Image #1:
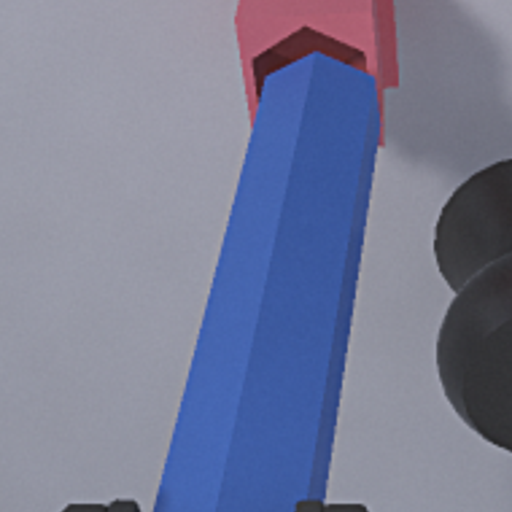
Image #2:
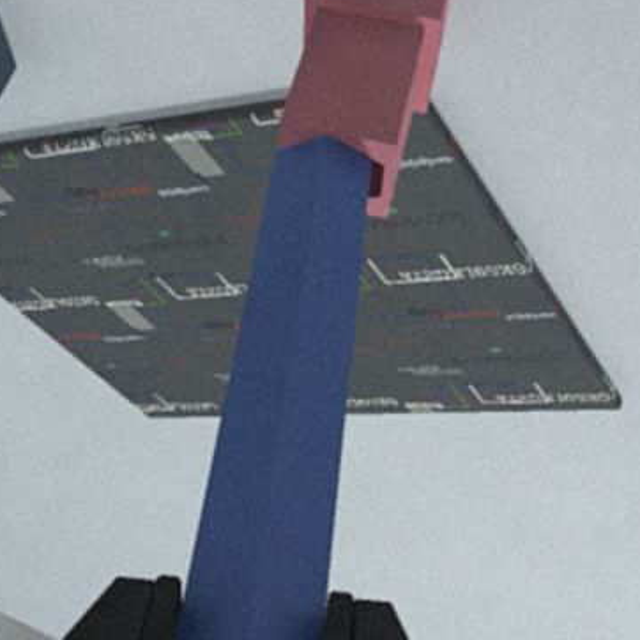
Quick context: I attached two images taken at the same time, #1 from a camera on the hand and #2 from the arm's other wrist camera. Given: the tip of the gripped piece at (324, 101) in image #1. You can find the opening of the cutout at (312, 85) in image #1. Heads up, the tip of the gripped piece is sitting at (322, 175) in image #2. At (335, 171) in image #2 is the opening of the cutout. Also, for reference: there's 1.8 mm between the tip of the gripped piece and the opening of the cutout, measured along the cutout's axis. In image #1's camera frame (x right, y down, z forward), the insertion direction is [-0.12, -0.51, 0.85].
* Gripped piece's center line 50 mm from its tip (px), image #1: (251, 462)
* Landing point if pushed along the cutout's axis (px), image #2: (325, 164)
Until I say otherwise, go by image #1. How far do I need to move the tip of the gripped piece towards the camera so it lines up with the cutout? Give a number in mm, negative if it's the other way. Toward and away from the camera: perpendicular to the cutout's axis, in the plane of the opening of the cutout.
1
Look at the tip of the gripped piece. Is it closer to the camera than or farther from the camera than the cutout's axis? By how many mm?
Farther, 1 mm
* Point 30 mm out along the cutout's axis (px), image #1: (300, 217)
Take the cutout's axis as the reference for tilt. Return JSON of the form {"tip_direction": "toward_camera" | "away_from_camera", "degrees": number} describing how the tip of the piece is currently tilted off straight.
{"tip_direction": "toward_camera", "degrees": 14.4}
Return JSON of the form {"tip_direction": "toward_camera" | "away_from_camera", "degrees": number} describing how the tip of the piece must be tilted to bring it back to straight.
{"tip_direction": "away_from_camera", "degrees": 14.4}
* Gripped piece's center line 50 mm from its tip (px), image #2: (267, 536)
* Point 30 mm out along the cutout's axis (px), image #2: (275, 383)
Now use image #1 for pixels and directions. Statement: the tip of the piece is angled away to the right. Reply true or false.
true
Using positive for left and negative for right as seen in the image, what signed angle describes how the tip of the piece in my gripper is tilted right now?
-4.5°
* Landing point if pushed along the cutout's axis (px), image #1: (324, 94)
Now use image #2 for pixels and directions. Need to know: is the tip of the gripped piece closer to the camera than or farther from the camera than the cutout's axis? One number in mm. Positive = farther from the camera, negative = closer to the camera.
-1
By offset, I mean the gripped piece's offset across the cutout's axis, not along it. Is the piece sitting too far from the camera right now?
No
